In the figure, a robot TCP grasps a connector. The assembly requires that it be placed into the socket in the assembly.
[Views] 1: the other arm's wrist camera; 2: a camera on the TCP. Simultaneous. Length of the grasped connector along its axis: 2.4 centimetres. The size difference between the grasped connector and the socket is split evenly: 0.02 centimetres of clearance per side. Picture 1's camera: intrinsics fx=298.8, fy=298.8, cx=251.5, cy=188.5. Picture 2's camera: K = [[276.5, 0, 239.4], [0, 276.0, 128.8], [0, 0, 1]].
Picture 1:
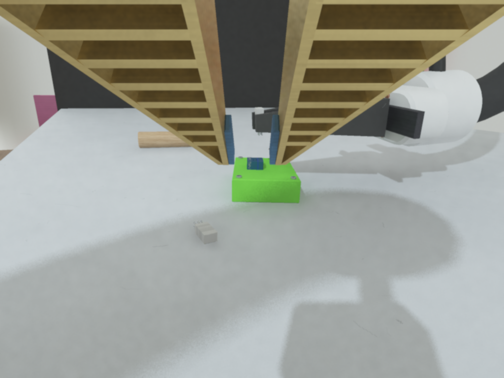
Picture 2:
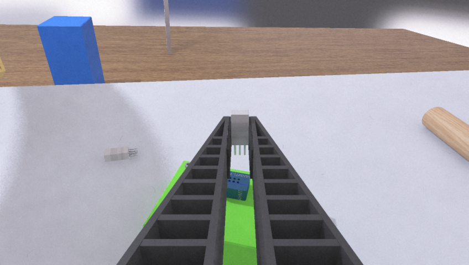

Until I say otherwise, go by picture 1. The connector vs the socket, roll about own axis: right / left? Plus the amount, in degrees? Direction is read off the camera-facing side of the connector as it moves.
Can't tell exactly from this view: somewhere between 17.0° left and 16.0° right. I'd look again from closer, or from another side.
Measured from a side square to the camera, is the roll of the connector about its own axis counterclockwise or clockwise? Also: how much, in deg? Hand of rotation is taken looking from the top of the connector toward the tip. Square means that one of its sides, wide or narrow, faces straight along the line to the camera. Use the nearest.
Unclear from this view: somewhere between 31.0° clockwise and 38.0° counterclockwise. I'd look again from closer, or from another side.
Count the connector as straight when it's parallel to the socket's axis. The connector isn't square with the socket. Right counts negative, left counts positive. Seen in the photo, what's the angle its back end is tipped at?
3.5°
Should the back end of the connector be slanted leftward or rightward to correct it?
It should be slanted rightward.
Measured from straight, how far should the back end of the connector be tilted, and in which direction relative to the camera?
4.3°, away from the camera
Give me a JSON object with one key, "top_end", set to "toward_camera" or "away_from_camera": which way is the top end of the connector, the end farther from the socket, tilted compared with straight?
{"top_end": "toward_camera"}
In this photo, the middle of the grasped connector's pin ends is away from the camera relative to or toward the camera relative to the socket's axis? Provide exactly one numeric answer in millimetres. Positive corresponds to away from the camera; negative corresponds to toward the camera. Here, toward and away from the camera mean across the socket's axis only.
2.9
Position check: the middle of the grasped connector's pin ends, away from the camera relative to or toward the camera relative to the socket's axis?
Away
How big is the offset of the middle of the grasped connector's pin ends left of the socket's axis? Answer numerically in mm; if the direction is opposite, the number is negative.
-3.6
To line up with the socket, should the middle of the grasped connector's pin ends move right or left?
Left
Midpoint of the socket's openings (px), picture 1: (255, 159)
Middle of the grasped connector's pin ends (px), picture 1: (259, 134)
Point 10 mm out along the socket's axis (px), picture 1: (255, 148)
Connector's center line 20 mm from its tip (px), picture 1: (259, 112)
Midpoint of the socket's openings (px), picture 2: (234, 180)
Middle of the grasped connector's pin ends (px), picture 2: (239, 153)
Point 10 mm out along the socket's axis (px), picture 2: (235, 166)
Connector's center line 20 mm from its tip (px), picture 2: (239, 118)
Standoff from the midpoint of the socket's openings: 22.1 mm
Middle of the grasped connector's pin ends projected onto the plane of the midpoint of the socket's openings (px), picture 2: (237, 185)
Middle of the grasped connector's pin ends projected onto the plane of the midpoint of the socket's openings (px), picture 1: (259, 158)
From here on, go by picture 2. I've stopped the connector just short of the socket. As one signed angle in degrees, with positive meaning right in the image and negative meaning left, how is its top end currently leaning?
-3.5°
